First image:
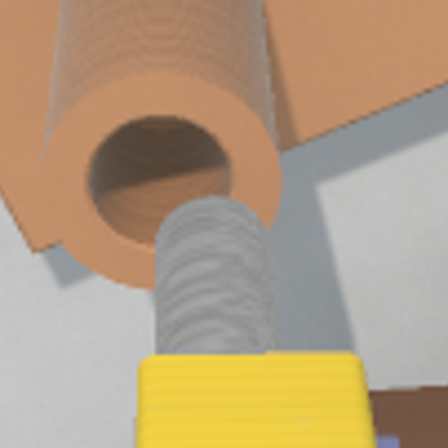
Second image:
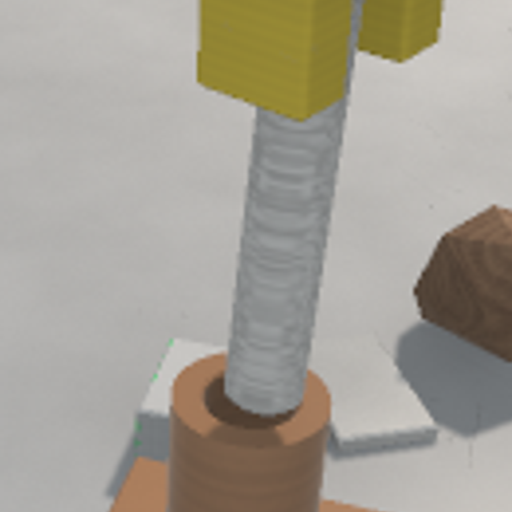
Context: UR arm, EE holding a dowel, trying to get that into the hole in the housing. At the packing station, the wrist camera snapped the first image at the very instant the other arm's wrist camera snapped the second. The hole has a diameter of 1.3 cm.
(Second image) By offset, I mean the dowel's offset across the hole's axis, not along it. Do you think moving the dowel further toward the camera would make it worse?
Yes
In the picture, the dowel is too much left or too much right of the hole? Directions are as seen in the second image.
Too much right
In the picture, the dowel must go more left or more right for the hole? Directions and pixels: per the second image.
More left
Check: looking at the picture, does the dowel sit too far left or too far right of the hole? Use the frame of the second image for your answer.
Too far right
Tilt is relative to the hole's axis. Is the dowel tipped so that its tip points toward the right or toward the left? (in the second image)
Its tip points toward the left.
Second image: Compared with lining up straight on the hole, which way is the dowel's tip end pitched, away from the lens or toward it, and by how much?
Toward the lens, 3°
